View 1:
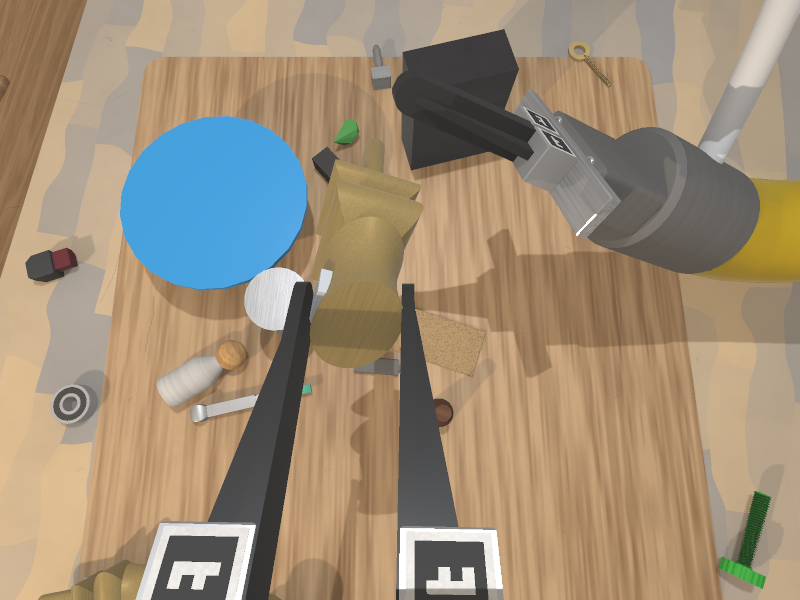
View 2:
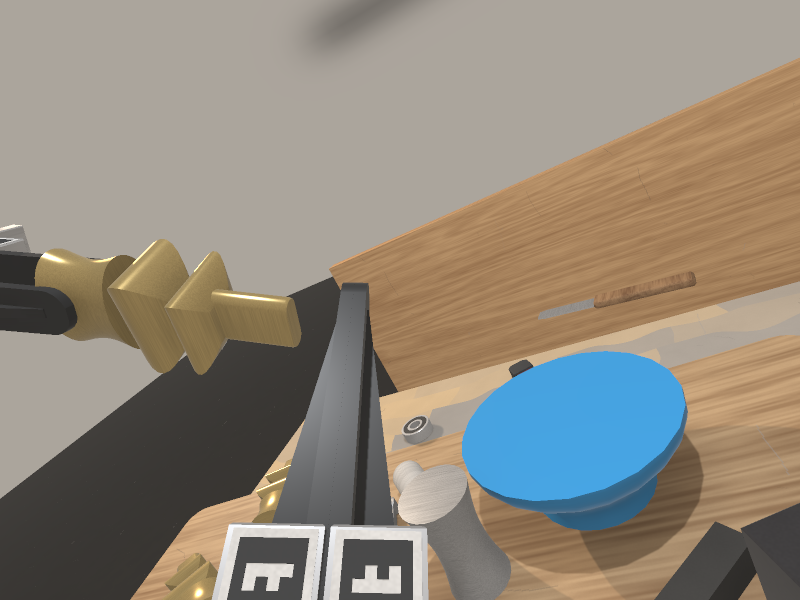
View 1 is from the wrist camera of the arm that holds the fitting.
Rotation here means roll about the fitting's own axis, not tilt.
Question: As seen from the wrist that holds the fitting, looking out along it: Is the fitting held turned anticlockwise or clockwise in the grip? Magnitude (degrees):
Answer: 18.5 degrees clockwise
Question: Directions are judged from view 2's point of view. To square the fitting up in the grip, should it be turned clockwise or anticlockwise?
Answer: Clockwise
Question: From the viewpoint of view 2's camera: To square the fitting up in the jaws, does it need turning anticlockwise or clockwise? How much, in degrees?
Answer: 18.5 degrees clockwise
